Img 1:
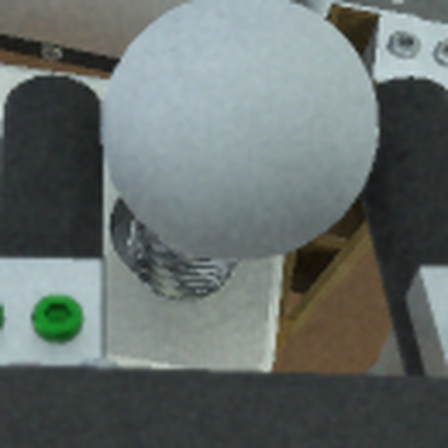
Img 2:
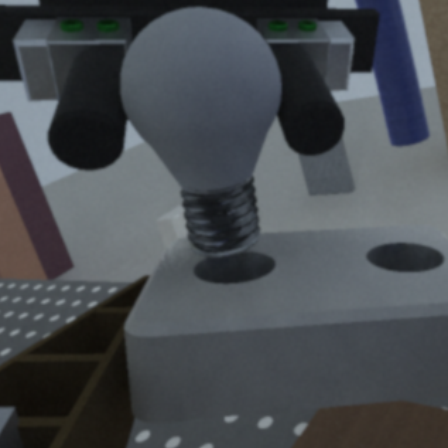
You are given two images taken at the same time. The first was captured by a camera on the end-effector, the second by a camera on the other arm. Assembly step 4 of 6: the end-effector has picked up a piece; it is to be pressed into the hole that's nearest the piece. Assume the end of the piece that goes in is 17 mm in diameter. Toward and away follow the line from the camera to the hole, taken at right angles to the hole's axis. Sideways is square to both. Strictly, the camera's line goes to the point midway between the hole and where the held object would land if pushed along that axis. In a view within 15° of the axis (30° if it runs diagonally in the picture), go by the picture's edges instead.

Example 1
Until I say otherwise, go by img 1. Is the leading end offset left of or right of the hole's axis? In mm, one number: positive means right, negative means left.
3.2

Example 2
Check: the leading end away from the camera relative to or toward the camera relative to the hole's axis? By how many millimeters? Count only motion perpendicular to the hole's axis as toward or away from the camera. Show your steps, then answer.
Img 1: leading end at (179, 254), hole at (166, 227)
Img 2: leading end at (225, 240), hole at (235, 266)
Let g be the gap along the axis, d the offset away from img 1's camera, and s the offset to the right in img 1
s ≈ 3.2 mm
In img 1 it looks -3.4 mm out along the axis: 0.31 g + 0.95 d - 0.03 s = -3.4
In img 2 it looks 6.3 mm out along the axis: 0.92 g - 0.37 d + 0.09 s = 6.3
Solving: g = 4.5 mm, d = -5.0 mm
Answer: 5.0 mm toward

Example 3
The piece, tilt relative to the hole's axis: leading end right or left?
left

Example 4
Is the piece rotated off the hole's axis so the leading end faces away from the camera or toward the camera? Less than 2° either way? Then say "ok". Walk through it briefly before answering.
Leading end at (179, 254)
50 mm back along its center line: (263, 63)
If it were straight, that would be at (225, 128)
The difference has a component of 76.2 px away from the camera
At about 8.32 px/mm, that's 76.2 / 8.32 = 9.2 mm
Its rear end leans asin(9.2 / 50) = 11° that way, so its leading end points toward the camera
Answer: toward
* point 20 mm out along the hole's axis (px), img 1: (178, 186)
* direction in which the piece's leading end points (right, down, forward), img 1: [-0.02, 0.50, 0.87]
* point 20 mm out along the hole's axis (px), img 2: (231, 181)
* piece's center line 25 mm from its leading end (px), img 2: (211, 140)
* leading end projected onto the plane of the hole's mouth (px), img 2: (226, 258)
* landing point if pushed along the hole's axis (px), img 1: (176, 261)
